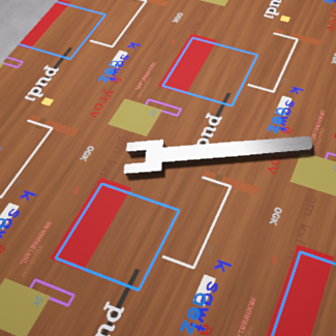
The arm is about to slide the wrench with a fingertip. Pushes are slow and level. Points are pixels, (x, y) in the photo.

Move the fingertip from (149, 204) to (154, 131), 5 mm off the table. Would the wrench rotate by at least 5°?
Yes

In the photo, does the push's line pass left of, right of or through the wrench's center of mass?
Left of it

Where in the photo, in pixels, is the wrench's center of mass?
(211, 152)

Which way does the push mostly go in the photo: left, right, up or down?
up
